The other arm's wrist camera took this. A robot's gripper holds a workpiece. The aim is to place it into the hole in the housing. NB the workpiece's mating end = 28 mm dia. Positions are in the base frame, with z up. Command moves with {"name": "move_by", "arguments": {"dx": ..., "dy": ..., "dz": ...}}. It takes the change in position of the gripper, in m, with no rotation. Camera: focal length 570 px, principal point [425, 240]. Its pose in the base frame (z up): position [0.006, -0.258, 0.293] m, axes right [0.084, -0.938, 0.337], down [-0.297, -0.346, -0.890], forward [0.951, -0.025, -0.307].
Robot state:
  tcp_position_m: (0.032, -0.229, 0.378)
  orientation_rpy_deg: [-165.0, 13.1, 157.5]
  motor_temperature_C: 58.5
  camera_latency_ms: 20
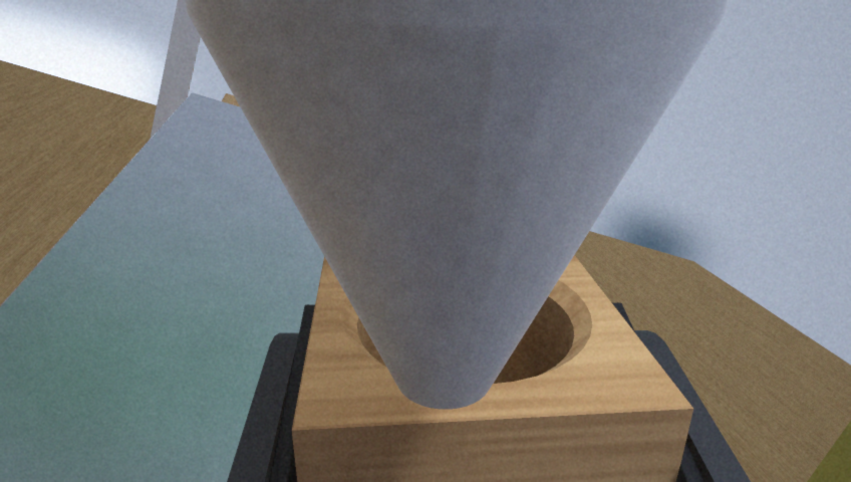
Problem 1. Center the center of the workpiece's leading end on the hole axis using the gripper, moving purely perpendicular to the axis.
{"name": "move_by", "arguments": {"dx": 0.031, "dy": 0.000, "dz": 0.003}}

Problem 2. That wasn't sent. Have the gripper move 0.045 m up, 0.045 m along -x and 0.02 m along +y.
{"name": "move_by", "arguments": {"dx": -0.045, "dy": 0.020, "dz": 0.045}}
